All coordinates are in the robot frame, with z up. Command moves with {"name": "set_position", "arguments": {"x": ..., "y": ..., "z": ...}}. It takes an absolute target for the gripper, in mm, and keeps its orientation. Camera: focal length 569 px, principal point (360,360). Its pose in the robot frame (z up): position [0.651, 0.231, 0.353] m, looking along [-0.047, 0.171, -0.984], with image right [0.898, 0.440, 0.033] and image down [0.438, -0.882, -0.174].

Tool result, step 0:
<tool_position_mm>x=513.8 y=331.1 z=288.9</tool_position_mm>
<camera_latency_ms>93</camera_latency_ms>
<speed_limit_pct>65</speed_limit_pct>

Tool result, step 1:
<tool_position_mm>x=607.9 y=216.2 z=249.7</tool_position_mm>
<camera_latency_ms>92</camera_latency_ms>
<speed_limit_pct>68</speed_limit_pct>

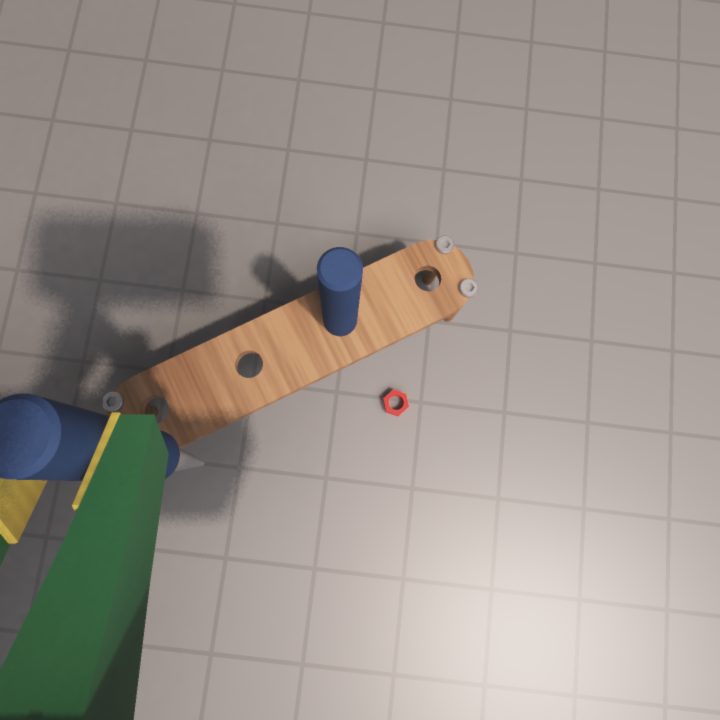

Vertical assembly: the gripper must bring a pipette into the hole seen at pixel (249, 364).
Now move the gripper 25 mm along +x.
{"name": "set_position", "arguments": {"x": 632.9, "y": 216.2, "z": 249.7}}

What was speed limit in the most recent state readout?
68%

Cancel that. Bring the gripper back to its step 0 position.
{"name": "set_position", "arguments": {"x": 513.8, "y": 331.1, "z": 288.9}}
